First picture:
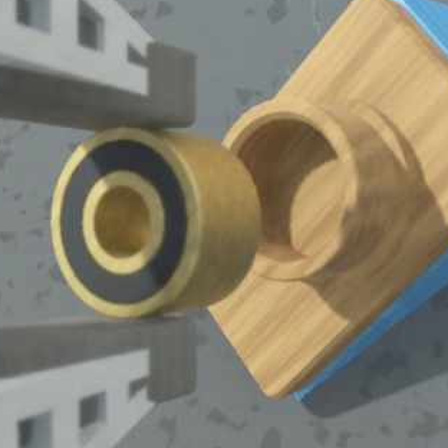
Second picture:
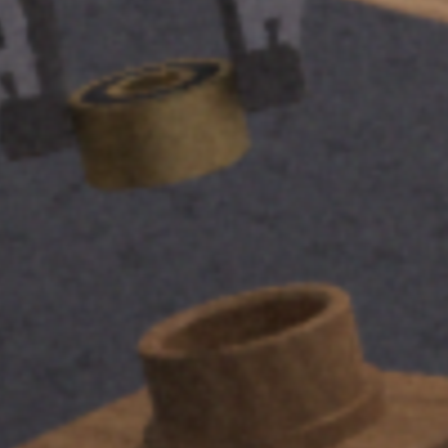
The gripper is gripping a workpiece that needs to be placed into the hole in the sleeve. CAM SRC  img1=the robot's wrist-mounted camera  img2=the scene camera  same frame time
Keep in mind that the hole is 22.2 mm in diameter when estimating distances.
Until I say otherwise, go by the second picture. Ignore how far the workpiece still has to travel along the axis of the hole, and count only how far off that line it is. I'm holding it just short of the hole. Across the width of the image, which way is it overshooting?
To the left.

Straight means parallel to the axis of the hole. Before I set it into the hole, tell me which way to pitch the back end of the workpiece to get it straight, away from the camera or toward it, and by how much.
Away from the camera by 4°

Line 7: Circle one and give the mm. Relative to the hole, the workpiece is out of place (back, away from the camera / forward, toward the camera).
Forward, toward the camera, 4 mm

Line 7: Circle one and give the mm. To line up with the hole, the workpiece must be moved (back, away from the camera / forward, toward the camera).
Back, away from the camera, 4 mm

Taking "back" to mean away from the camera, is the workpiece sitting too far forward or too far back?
too far forward
